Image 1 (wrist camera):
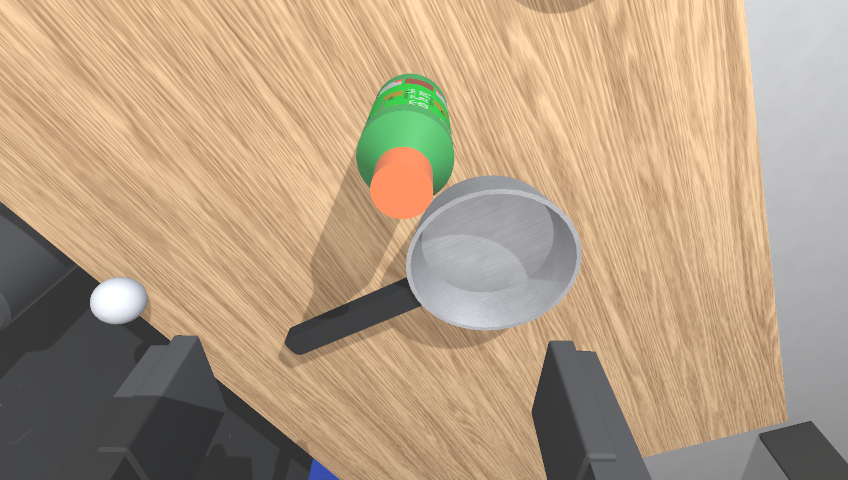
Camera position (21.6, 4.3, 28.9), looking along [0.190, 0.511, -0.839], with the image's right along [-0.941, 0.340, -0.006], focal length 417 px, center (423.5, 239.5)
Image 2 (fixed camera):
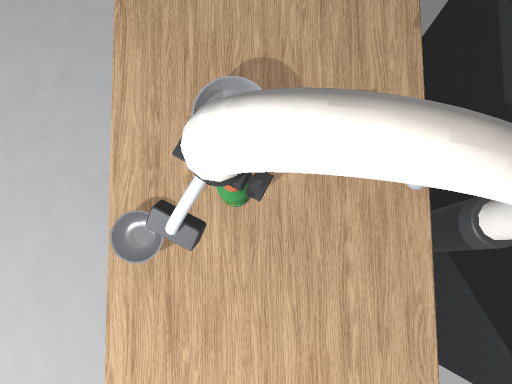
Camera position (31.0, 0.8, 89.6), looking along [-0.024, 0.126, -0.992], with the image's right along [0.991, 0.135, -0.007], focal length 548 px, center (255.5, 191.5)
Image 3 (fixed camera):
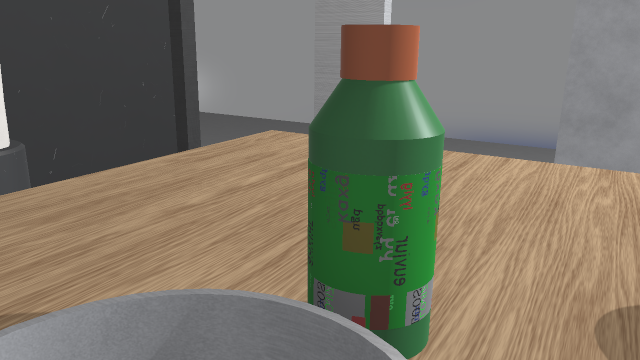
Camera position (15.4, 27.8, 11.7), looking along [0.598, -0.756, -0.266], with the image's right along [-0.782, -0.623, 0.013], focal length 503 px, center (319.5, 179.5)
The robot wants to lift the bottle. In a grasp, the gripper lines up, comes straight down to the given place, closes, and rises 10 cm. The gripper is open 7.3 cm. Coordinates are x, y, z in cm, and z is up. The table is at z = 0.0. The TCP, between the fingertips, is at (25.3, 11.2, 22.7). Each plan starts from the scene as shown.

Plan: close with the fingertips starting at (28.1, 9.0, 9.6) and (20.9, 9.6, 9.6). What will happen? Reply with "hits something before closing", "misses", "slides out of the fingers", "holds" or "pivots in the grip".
slides out of the fingers

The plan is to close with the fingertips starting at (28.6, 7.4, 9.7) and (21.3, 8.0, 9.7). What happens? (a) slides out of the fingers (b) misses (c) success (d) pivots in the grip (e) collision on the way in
b

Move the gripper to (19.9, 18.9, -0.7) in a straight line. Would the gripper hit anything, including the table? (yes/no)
yes
